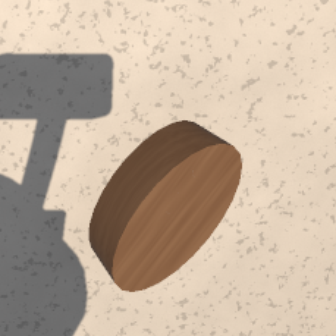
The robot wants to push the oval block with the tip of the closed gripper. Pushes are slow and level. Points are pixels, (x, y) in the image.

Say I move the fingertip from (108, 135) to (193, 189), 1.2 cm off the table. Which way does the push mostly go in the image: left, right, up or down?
right

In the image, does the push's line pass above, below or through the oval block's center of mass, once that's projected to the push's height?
Above it

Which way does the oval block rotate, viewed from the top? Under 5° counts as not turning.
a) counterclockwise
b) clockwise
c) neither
b
